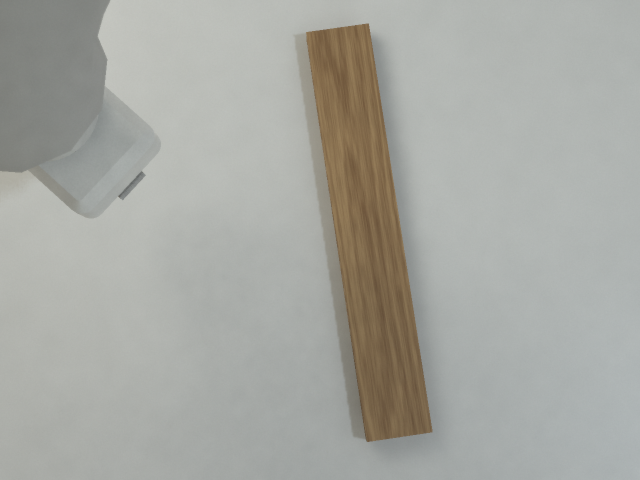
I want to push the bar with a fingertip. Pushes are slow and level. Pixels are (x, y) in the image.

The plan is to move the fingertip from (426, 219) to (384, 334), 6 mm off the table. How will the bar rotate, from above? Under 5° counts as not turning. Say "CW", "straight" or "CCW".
CW
